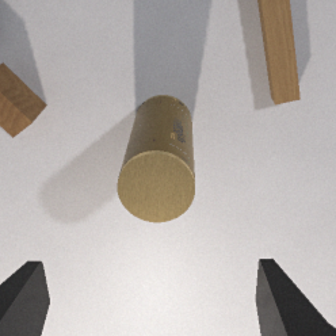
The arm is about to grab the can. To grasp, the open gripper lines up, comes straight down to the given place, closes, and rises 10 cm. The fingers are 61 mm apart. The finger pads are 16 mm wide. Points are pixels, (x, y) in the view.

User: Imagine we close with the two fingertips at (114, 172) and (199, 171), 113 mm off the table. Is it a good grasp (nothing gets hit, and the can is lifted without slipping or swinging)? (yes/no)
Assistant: yes
